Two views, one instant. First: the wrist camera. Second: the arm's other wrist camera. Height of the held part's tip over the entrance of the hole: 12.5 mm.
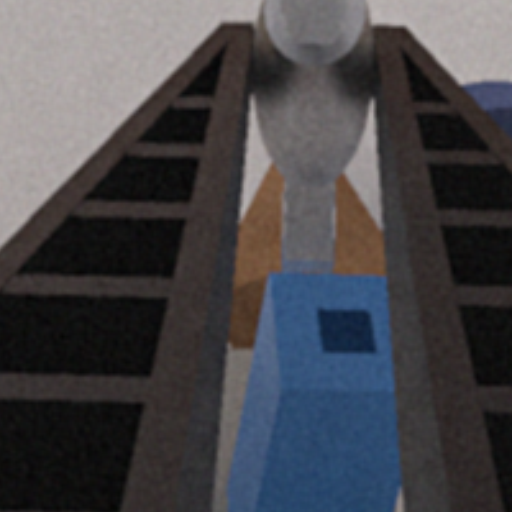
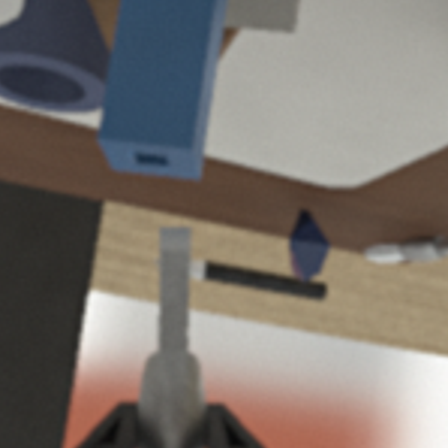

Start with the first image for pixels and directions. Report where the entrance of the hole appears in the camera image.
[346, 330]
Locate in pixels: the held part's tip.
[308, 251]
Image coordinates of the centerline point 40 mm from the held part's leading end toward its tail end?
[314, 28]
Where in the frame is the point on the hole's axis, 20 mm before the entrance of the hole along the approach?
[378, 202]
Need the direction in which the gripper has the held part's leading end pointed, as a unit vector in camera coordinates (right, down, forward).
[0.00, 0.66, 0.76]
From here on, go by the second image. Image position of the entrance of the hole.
[150, 160]
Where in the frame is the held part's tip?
[175, 234]
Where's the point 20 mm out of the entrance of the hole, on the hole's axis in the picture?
[132, 272]
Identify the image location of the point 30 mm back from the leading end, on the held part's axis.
[172, 401]
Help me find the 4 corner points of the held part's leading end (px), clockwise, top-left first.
[159, 226], [191, 226], [190, 241], [159, 241]
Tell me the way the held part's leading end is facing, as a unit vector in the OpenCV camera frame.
[0.03, -0.92, 0.38]
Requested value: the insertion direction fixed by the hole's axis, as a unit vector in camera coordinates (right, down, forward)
[0.16, -0.98, 0.12]
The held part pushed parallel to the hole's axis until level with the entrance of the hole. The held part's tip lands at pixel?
[186, 164]
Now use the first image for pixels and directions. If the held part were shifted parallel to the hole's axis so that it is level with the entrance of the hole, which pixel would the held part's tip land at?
[291, 329]
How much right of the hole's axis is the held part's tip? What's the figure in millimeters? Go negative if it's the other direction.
-6.0
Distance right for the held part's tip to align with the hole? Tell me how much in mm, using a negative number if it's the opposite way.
6.0
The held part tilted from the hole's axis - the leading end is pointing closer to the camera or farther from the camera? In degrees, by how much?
farther, 16°
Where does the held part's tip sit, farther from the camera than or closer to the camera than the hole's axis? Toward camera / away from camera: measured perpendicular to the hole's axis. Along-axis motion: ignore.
closer
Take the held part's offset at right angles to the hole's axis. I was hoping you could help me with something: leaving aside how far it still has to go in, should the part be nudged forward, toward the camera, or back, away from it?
back
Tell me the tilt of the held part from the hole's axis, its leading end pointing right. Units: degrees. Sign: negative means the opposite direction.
5
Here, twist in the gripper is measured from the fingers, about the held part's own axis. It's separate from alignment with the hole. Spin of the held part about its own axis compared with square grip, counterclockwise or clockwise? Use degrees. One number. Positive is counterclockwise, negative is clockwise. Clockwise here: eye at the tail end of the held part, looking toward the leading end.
0
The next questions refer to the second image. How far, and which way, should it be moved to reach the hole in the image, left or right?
6.2 mm left
